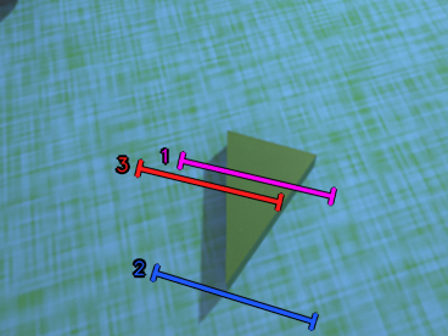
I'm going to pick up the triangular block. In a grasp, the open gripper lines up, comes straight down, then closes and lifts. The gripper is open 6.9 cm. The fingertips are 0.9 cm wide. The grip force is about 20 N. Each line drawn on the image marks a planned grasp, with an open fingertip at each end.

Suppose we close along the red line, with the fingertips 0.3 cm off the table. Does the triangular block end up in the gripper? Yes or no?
No
